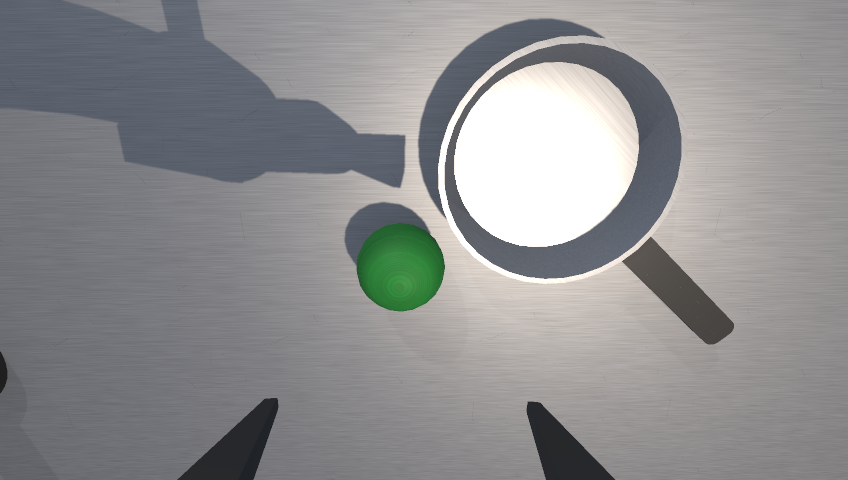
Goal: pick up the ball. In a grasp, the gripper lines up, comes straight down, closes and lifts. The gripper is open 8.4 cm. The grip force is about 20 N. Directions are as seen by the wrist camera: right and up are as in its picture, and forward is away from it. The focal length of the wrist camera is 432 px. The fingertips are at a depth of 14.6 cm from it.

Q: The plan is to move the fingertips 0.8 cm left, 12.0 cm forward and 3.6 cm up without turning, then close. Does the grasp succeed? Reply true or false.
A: true

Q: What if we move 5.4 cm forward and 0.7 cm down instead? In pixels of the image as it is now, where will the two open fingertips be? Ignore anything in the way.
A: (317, 372) and (499, 375)

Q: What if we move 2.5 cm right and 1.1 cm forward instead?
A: (358, 390) and (588, 393)
